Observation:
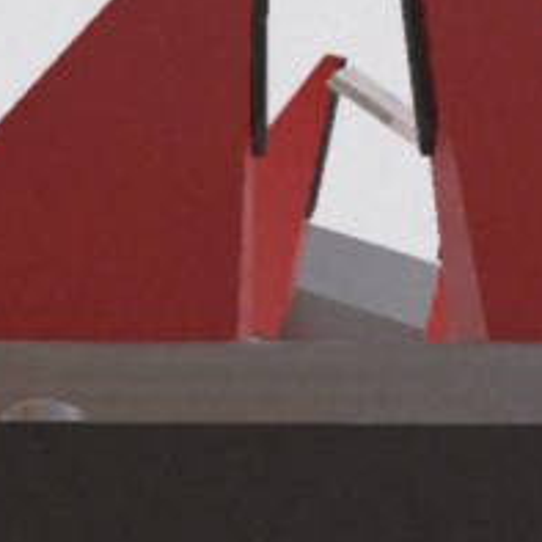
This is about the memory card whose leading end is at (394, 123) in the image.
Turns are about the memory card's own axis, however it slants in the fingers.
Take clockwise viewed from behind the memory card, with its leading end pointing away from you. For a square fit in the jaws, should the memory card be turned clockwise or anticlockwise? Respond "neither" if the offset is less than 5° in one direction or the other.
Clockwise
